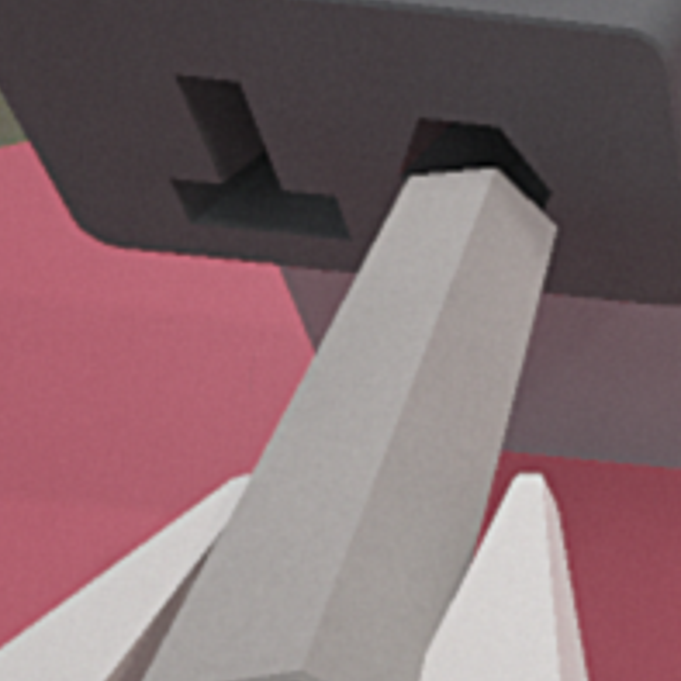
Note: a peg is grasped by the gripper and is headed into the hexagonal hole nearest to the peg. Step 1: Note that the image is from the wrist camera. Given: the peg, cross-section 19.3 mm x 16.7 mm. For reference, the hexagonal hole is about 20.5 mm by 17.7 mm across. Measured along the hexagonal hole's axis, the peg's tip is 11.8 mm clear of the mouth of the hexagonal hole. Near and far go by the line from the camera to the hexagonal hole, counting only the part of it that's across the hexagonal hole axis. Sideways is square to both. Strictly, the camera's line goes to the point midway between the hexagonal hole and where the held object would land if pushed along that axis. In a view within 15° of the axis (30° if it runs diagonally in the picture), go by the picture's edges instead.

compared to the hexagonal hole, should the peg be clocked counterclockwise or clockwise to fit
clockwise
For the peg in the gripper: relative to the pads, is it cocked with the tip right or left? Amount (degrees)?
12° left
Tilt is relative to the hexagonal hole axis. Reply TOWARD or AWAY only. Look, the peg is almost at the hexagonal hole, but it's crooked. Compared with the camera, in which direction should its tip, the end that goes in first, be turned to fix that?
TOWARD
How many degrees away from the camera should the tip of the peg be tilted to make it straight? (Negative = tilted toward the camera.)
-13°
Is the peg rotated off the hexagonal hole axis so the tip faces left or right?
left
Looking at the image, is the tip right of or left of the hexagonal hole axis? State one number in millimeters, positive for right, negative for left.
4
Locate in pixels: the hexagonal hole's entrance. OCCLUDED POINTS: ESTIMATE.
[475, 184]
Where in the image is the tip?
[476, 234]
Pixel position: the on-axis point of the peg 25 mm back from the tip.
[435, 343]
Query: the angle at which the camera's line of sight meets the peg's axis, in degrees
30
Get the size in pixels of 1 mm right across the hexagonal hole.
8.5
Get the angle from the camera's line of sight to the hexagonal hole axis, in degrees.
40
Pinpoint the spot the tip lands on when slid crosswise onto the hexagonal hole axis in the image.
[434, 230]
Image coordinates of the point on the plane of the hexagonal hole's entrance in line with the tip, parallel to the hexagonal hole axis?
[514, 188]
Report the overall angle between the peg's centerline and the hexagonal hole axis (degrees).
15
